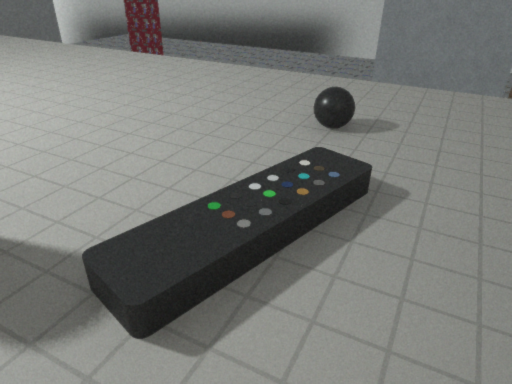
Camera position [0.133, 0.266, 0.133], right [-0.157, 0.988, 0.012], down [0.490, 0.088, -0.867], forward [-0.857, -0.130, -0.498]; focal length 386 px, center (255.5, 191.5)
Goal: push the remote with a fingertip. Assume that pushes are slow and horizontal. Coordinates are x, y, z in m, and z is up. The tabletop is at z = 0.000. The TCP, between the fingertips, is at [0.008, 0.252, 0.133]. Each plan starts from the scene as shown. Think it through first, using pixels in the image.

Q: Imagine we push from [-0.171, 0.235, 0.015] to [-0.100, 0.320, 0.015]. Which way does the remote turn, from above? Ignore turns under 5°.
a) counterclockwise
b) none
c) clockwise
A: Center of mass: [254, 215]
Path: [274, 132] to [391, 180]
Looking along the push, its line passes 0.089 m left of the center of mass.
Pushing on the left turns it clockwise.
Answer: c

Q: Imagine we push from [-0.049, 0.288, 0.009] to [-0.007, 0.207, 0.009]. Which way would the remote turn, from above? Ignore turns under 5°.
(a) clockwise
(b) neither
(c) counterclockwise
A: Center of mass: [254, 215]
Path: [343, 228] to [179, 261]
Looking along the push, its line passes 0.026 m left of the center of mass.
Pushing on the left turns it clockwise.
Answer: a

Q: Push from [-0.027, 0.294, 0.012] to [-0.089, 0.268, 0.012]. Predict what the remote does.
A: Center of mass: [254, 215]
Path: [356, 250] to [310, 186]
Looking along the push, its line passes 0.042 m right of the center of mass.
Pushing on the right turns it counterclockwise.
Answer: It slides, and turns counterclockwise by about 15° (seen from above).

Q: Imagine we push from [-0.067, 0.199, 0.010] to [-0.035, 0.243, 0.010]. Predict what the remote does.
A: Center of mass: [254, 215]
Path: [196, 196] to [259, 234]
Looking along the push, its line passes 0.011 m right of the center of mass.
Pushing on the right turns it counterclockwise.
Answer: It slides, and turns counterclockwise by about 20° (seen from above).

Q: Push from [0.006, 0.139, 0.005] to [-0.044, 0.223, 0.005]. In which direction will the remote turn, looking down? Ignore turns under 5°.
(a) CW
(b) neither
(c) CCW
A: Center of mass: [254, 215]
Path: [37, 268] to [227, 228]
The line of the push goes through the center of mass.
The fingertip meets that side 66° from head-on, so it slides along it, and the force ends up right of the center of mass.
That turns it counterclockwise.
Answer: c
